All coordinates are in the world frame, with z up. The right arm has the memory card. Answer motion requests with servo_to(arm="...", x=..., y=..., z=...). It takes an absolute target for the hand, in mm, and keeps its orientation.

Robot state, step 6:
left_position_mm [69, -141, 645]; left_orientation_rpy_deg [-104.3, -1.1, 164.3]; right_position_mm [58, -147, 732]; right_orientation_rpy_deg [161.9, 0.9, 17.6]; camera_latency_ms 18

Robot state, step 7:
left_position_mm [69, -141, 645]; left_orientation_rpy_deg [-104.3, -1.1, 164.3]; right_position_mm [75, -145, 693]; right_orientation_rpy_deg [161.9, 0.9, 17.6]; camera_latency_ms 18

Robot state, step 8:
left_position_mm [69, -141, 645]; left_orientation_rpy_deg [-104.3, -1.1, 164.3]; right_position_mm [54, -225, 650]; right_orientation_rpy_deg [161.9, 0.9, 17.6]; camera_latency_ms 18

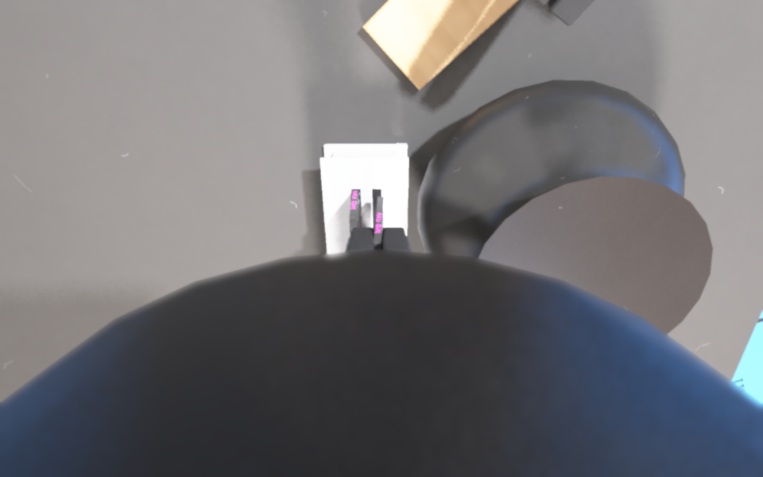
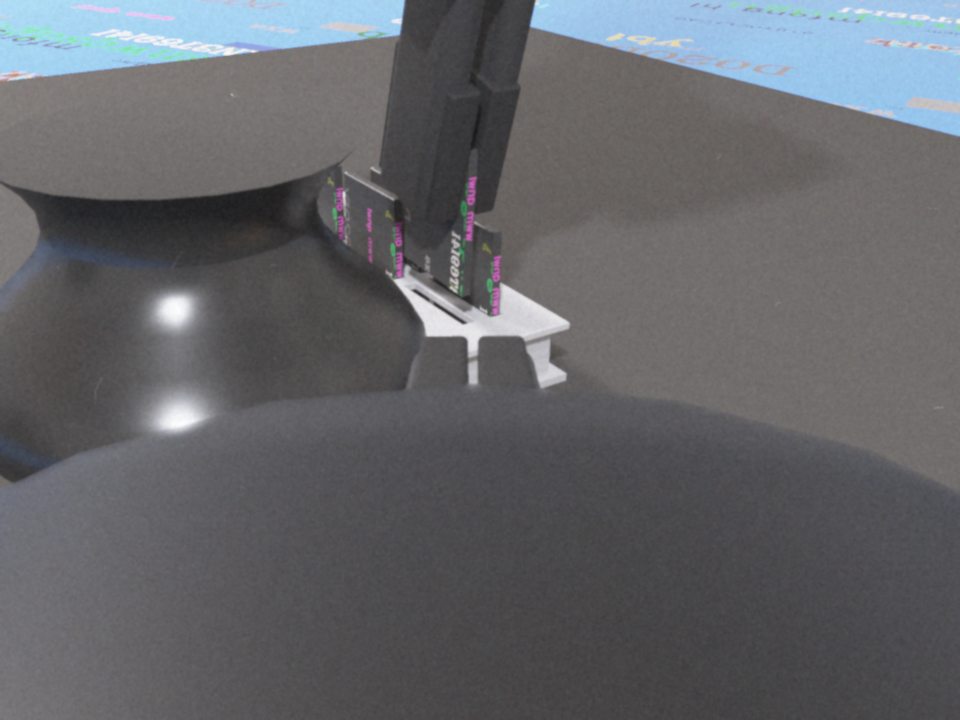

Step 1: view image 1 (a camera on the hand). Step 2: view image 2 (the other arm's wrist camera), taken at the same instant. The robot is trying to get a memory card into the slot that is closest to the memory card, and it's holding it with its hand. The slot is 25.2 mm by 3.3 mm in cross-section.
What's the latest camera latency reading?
18 ms
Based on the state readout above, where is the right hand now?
[54, -225, 650]
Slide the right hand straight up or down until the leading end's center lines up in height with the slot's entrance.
servo_to(arm="right", x=54, y=-225, z=643)
